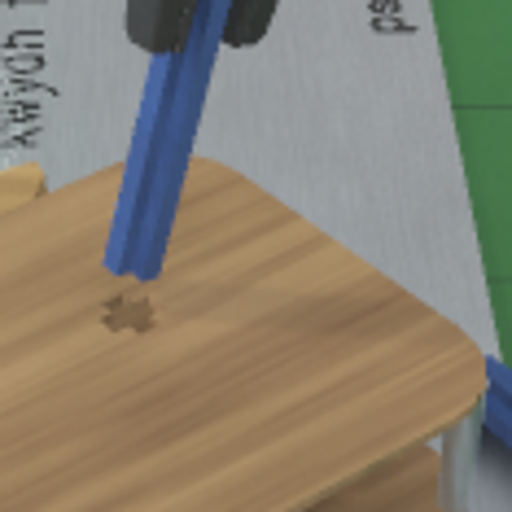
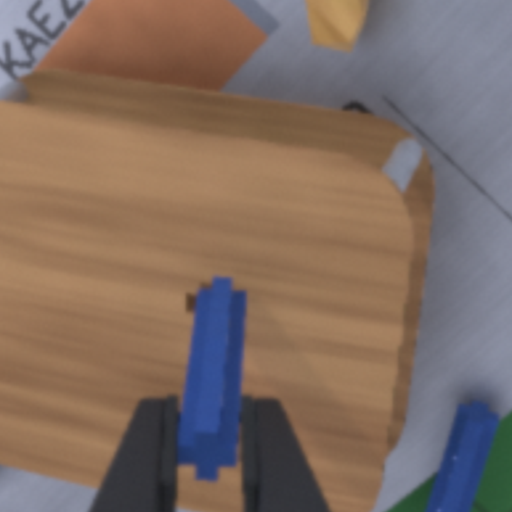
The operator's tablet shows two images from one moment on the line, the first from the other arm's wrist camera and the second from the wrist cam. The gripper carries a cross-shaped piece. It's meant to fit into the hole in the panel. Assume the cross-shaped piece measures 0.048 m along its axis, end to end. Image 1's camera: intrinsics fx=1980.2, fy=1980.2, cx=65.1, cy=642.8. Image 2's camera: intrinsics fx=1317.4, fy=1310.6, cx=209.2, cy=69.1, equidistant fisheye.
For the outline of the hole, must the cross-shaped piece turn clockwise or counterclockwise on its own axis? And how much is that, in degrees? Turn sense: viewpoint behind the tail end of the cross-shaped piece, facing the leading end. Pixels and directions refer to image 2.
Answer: clockwise, 2°
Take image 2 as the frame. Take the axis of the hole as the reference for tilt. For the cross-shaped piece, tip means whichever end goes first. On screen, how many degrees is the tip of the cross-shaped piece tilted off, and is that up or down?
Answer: 3°, up
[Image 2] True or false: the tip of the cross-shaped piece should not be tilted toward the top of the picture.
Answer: True
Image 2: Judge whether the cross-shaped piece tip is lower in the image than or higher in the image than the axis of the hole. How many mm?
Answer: higher, 4.1 mm
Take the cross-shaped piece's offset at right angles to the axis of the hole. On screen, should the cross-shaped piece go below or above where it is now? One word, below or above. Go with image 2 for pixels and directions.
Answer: below
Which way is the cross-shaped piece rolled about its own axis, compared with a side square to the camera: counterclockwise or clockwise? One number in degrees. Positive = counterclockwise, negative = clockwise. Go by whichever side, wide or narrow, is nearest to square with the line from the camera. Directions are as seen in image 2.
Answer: 4
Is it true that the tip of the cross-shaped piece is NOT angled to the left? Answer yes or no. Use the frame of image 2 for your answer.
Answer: no
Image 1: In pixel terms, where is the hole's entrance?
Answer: (131, 314)
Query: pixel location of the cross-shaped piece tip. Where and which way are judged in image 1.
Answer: (131, 265)
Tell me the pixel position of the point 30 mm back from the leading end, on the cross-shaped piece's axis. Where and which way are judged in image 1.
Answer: (180, 67)
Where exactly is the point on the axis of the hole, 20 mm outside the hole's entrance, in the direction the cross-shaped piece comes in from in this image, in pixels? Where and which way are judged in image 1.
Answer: (129, 194)
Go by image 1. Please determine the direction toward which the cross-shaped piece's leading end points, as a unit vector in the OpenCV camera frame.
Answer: [-0.20, 0.75, 0.63]
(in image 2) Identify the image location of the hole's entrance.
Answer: (209, 306)
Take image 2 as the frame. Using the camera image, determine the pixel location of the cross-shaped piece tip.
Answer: (222, 298)
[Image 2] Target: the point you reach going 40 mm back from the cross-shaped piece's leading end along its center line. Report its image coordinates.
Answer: (209, 425)
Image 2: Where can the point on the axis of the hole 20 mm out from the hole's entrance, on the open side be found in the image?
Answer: (172, 355)
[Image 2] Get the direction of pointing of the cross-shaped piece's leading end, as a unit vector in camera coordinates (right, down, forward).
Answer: [0.05, -0.30, 0.95]
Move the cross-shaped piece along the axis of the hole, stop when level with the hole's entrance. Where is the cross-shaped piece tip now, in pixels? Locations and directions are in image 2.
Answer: (229, 288)
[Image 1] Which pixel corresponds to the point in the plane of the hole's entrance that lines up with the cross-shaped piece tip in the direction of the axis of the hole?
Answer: (132, 290)
